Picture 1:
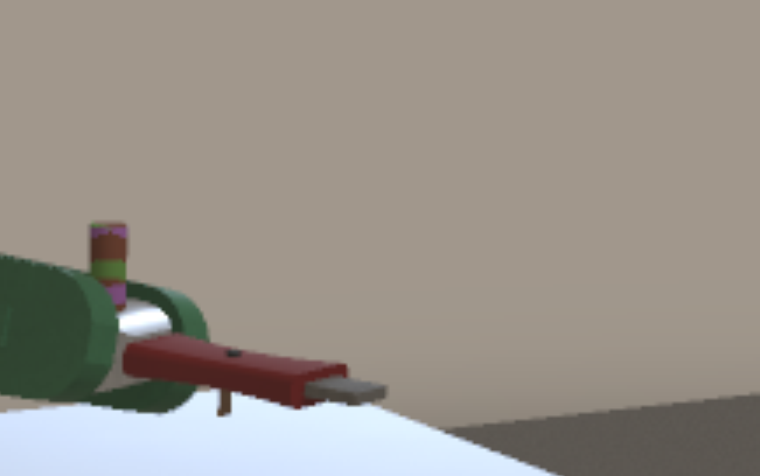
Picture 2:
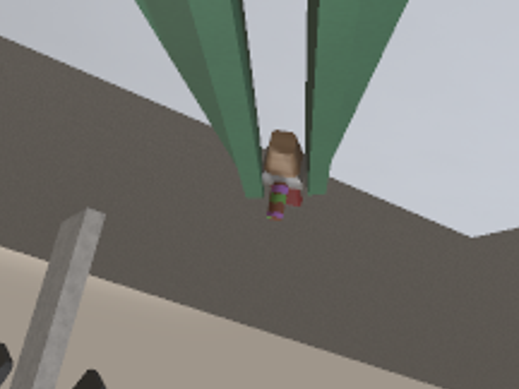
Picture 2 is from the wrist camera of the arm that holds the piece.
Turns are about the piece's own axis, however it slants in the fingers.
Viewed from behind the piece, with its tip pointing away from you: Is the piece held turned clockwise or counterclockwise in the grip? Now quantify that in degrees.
14 degrees clockwise
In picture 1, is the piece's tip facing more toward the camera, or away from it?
toward
